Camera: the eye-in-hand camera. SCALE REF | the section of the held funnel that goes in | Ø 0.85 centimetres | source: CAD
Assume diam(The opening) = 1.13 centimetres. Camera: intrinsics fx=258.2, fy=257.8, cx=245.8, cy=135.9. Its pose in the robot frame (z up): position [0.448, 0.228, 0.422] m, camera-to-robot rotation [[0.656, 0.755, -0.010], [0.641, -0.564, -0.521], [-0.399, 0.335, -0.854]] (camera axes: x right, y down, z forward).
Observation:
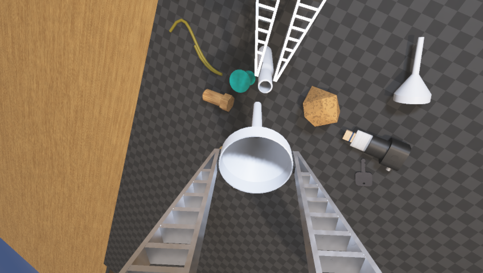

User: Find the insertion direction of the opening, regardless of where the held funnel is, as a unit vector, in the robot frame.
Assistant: [-0.37, -0.11, -0.92]

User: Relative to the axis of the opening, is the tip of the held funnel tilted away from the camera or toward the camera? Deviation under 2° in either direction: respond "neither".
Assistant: neither

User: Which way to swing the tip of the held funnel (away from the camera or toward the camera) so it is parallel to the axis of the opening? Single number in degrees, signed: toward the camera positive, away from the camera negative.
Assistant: -1

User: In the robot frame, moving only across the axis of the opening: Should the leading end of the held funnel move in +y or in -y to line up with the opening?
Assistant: +y

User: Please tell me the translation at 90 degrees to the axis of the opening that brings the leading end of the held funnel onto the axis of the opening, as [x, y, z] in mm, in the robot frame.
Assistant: [-0.4, 10.2, -1.0]

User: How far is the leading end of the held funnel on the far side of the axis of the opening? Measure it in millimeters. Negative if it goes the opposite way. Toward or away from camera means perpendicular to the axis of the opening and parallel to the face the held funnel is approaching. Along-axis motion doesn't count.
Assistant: +8

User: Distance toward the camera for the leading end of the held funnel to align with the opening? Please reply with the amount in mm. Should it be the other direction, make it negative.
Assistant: +8
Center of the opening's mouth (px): (265, 86)
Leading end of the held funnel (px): (257, 105)
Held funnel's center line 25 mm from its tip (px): (257, 118)
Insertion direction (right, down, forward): [0.06, -0.52, 0.85]
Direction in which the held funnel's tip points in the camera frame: [0.05, -0.54, 0.84]
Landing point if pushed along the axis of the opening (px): (258, 94)
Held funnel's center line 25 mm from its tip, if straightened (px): (256, 118)
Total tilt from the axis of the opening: 1°
